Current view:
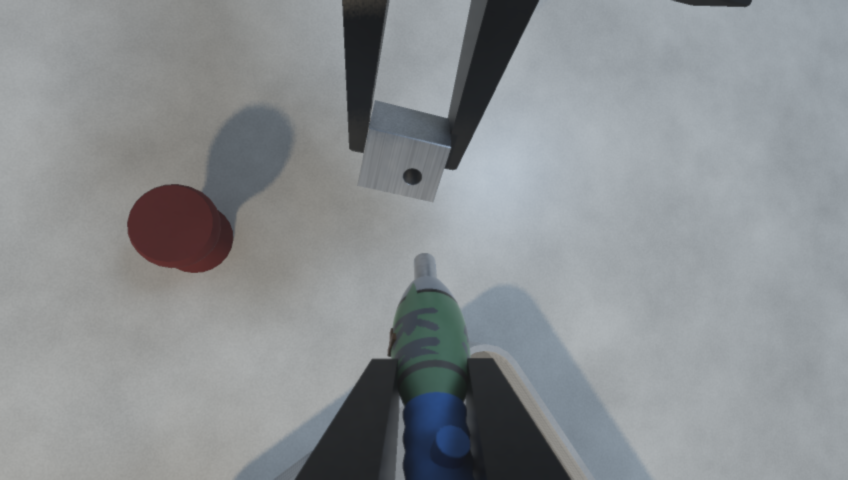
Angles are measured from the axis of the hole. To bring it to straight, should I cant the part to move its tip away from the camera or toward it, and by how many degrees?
Tip toward the camera, 5°
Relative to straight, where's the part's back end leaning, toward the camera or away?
It's leaning toward the camera.
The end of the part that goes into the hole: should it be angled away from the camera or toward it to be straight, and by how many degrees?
Toward the camera, 5°
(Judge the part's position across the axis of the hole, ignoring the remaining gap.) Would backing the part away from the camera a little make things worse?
Yes
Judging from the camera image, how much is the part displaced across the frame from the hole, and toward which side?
3.4 mm toward the right
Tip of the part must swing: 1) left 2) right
2
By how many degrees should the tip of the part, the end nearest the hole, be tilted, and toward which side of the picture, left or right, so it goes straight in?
3° to the right
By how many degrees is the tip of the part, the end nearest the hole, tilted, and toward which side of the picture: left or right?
3° to the left
